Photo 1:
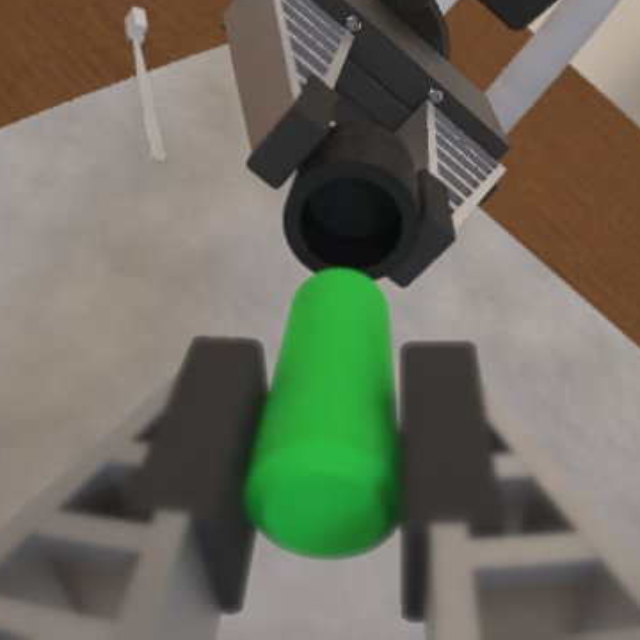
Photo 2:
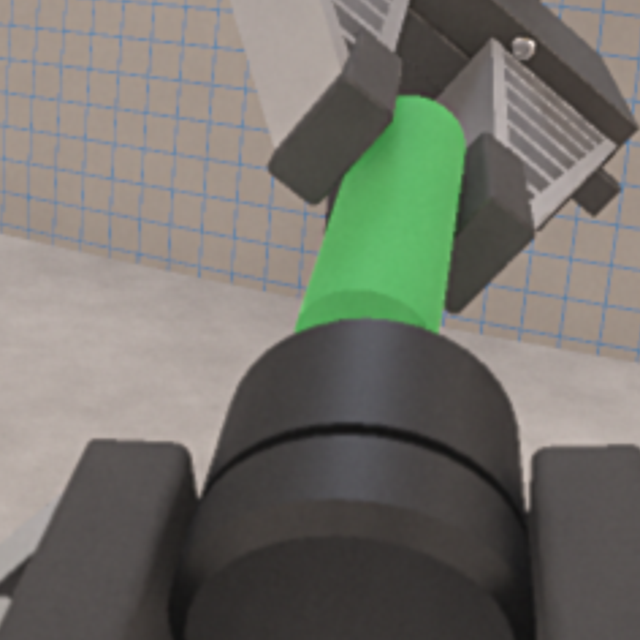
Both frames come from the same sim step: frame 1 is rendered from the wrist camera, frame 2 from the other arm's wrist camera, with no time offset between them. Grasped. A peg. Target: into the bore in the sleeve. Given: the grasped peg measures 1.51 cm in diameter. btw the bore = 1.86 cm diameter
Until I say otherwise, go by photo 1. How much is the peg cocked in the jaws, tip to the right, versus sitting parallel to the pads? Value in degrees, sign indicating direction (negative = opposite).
-2

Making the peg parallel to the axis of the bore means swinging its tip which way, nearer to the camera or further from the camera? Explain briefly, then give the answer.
Tip at x=340, y=309
30 mm back along its center line: x=331, y=412
If it were straight, that would be at x=323, y=444
The difference has a component of 30.4 px nearer to the camera
At about 6.01 px/mm, that's 30.4 / 6.01 = 5.1 mm
Its rear end leans asin(5.1 / 30) = 10° that way, so its tip points further from the camera
So: Nearer

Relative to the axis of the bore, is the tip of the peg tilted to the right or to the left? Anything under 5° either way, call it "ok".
ok

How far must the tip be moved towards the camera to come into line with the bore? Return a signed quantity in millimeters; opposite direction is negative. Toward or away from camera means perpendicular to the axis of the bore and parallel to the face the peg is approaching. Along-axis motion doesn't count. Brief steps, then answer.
Photo 1: tip at x=340, y=309, bore at x=350, y=224
Photo 2: tip at x=361, y=360, bore at x=371, y=446
Let g be the gap along the axis, d the offset away from photo 1's camera, and s the offset to the right in photo 1
s ≈ 0.0 mm
In photo 1 it looks 13.3 mm out along the axis: 0.45 g + 0.89 d = 13.3
In photo 2 it looks 8.7 mm out along the axis: 0.59 g - 0.72 d + 0.35 s = 8.7
Solving: g = 20.4 mm, d = 4.6 mm
So: 4.6

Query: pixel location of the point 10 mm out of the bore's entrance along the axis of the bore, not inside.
x=347, y=251

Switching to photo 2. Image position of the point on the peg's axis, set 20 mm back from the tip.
x=386, y=251

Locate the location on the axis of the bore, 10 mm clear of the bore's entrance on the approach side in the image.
x=379, y=382

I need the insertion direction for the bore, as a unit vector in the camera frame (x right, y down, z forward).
[-0.02, 0.37, -0.93]

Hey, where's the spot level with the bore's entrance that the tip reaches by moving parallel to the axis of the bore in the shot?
x=343, y=482

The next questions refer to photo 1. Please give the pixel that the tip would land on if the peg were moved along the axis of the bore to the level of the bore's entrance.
x=348, y=247
